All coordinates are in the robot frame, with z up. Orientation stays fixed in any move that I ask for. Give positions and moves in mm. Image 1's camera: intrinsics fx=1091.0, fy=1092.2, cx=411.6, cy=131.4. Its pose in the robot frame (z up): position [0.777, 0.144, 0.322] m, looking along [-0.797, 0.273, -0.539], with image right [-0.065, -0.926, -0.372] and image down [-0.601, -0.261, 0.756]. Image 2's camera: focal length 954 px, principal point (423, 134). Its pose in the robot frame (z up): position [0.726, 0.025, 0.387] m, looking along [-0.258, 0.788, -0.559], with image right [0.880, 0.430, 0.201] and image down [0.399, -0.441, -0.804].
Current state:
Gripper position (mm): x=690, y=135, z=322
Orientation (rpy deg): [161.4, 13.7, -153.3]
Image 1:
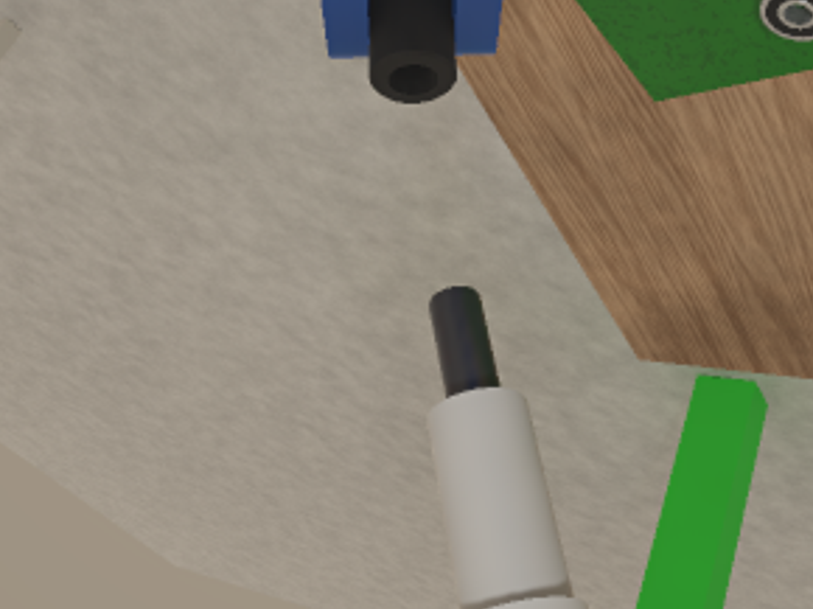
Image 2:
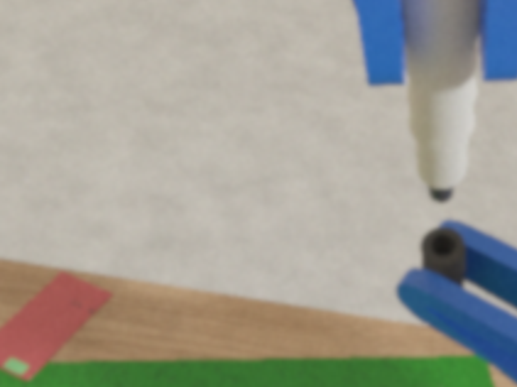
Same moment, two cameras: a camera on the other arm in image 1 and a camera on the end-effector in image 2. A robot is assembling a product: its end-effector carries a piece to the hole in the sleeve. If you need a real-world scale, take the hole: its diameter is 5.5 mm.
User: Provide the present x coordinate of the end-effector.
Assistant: 690
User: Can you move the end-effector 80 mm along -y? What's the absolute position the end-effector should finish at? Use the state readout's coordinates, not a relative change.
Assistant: x=690, y=55, z=322
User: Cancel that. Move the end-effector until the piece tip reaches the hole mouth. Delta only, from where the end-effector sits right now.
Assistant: x=0, y=14, z=-24
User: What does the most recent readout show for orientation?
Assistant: [161.4, 13.7, -153.3]
